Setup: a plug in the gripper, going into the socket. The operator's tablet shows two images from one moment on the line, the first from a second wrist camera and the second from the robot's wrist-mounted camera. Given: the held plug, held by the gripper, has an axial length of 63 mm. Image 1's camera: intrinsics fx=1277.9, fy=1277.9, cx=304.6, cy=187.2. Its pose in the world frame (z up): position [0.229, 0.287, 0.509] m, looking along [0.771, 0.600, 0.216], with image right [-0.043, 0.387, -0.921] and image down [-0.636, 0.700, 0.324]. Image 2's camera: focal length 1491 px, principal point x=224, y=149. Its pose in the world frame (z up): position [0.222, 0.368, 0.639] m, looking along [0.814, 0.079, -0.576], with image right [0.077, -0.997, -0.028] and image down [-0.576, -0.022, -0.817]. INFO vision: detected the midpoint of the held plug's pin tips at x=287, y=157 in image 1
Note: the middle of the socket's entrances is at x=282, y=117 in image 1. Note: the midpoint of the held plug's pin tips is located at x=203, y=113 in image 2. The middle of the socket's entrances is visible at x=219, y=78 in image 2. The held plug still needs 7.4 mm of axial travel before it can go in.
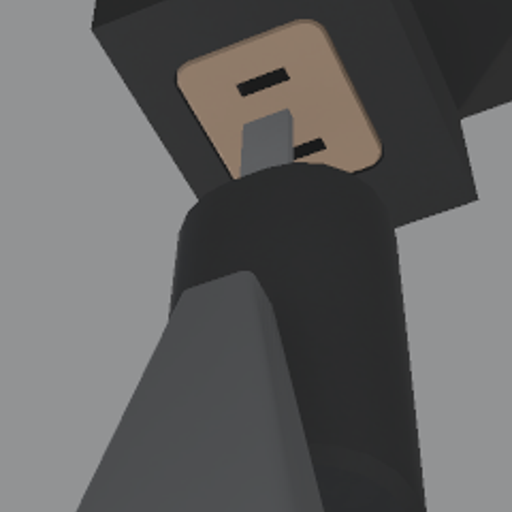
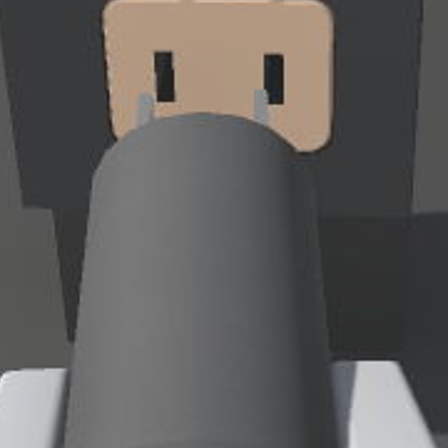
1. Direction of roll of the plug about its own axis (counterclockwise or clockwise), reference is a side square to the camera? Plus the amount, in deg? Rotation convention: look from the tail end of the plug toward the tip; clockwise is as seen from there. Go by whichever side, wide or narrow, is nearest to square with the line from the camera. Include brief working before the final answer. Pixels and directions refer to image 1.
Across its tip, its midline runs from x=265, y=165 to x=309, y=149
Square to the camera, that would run from x=263, y=157 to x=311, y=157
So it's rolled about 24° counterclockwise
=> Counterclockwise, 24 deg

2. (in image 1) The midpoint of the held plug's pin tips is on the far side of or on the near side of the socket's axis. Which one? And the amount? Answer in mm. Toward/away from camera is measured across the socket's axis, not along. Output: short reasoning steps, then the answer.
Image 1: tip at x=287, y=157, socket at x=282, y=117
Image 2: tip at x=203, y=113, socket at x=219, y=78
Let g be the gap along the axis, d the offset away from image 1's camera, and s the offset to the right in image 1
s ≈ 0.5 mm
In image 1 it looks 5.2 mm out along the axis: 0.59 g + 0.8 d = 5.2
In image 2 it looks -1.1 mm across the axis (right is positive): -0.98 d - 0.21 s = -1.1
Solving: g = 7.4 mm, d = 1.0 mm
=> Far side, 1.0 mm

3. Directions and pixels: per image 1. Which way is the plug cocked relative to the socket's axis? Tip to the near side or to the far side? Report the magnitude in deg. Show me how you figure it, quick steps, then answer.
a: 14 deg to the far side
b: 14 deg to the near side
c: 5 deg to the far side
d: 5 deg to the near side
Tip at x=287, y=157
30 mm back along its center line: x=286, y=306
If it were straight, that would be at x=296, y=321
The difference has a component of 14.9 px to the near side
At about 6.31 px/mm, that's 14.9 / 6.31 = 2.4 mm
Its tail end leans asin(2.4 / 30) = 5° that way, so its tip points to the far side
=> c

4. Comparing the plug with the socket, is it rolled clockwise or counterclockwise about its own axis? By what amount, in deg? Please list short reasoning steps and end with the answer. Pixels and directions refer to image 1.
Across its tip, its midline runs from x=265, y=165 to x=309, y=149
Matched to the socket, that would run from x=265, y=165 to x=309, y=149
So it's rolled about 0°
=> 0 deg

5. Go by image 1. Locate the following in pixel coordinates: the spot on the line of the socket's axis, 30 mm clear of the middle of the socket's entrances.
x=289, y=270

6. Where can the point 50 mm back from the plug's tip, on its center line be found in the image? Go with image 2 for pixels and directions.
x=201, y=441

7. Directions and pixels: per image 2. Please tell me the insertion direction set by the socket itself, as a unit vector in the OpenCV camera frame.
[0.08, -0.58, 0.81]

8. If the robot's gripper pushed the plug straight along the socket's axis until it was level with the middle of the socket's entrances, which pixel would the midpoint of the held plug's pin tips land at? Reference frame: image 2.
x=209, y=78

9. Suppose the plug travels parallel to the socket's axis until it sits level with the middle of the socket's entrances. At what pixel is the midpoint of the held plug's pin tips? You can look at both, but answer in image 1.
x=285, y=123
